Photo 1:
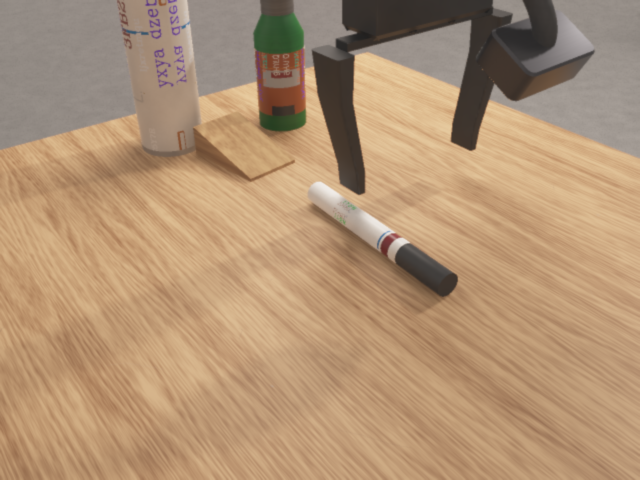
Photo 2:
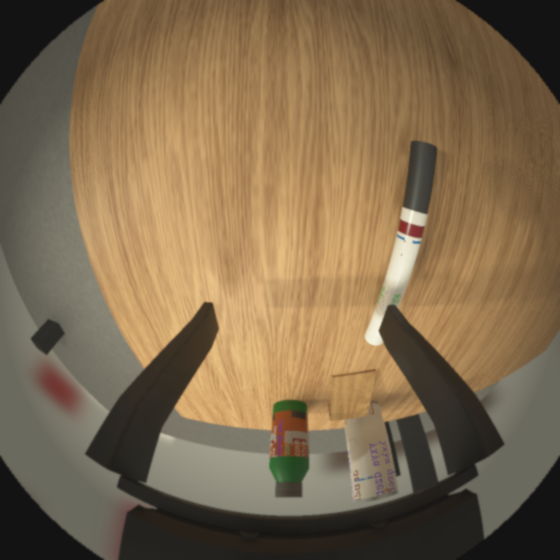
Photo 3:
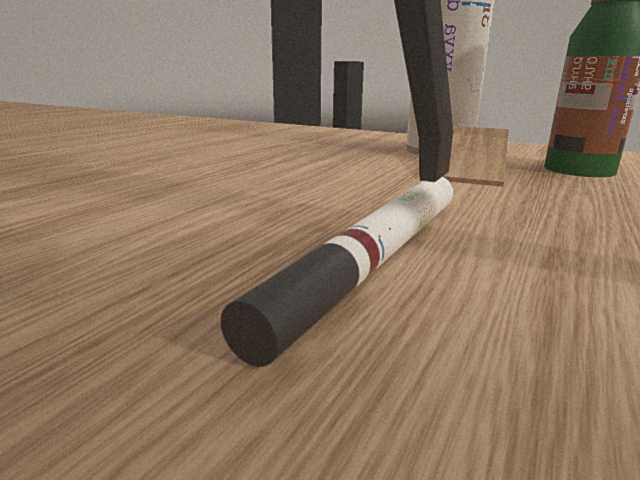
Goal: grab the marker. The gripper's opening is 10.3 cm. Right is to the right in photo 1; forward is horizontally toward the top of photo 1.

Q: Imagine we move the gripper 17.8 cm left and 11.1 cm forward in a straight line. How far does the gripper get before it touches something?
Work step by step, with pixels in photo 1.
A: Path of the gripper's tip: (410, 165) to (192, 110)
Height above the table: 2.4 cm to 2.4 cm
After 15.0 cm, a finger hits the bottle at (295, 66).
Answer: About 15.0 cm
